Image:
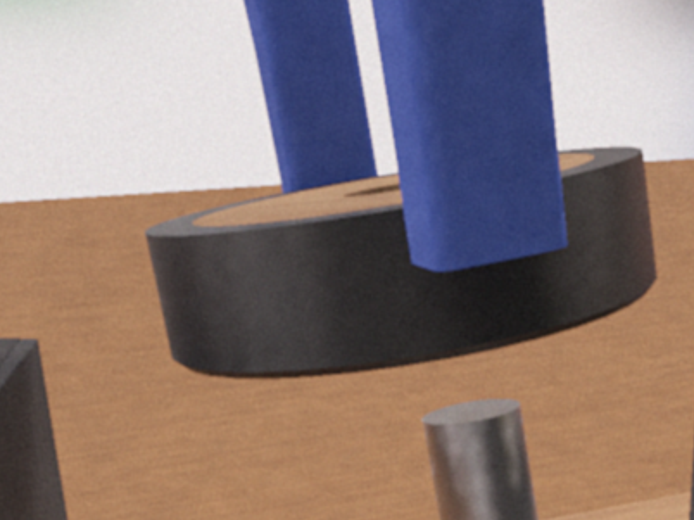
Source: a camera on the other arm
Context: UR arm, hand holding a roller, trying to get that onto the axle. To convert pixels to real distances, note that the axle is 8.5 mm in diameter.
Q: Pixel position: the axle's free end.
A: [471, 411]
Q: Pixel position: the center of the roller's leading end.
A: [413, 317]
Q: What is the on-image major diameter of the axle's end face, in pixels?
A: 99 px
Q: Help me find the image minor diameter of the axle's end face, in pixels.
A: 20 px
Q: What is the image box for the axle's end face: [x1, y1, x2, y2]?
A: [422, 398, 520, 424]
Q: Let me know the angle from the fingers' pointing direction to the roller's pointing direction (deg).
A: 0 degrees
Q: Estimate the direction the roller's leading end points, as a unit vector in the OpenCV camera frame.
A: [0.16, 0.95, 0.26]
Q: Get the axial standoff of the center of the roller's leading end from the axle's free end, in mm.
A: 8 mm
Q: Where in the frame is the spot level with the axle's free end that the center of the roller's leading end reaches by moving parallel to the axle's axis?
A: [427, 399]
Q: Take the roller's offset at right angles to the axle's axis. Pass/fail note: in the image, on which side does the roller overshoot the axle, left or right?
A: Left
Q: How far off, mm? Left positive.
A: 4 mm
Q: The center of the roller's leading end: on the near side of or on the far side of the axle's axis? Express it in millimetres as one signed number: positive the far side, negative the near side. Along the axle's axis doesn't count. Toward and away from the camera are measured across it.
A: 9
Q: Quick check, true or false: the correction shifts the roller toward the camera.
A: True
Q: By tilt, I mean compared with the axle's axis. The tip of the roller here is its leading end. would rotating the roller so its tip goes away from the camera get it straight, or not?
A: no
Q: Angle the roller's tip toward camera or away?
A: toward
